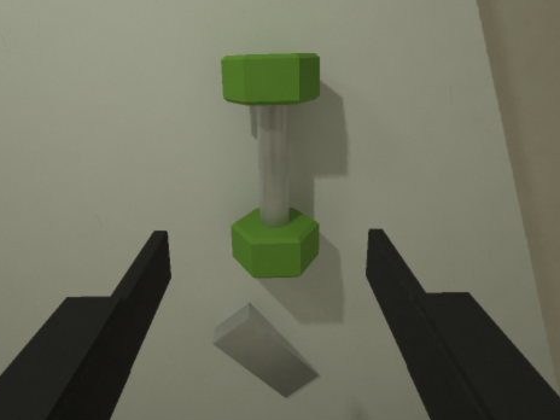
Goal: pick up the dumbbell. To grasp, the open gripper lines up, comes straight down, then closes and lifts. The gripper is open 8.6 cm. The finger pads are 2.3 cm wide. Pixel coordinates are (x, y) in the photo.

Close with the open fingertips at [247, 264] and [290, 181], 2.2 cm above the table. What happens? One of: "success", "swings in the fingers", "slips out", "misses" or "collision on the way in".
collision on the way in
